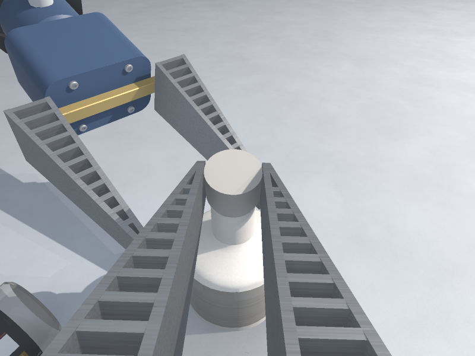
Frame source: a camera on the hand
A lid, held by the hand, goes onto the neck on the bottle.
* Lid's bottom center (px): (233, 193)
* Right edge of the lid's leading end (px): (259, 193)
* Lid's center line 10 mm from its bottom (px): (233, 180)
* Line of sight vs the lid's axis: 35°
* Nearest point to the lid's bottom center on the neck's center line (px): (233, 193)
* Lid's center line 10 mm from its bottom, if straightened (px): (233, 176)
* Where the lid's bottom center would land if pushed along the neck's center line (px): (233, 201)

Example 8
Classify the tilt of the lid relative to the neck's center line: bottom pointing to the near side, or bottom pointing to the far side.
Far side

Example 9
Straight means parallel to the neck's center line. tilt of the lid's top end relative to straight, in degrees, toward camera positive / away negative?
+13°
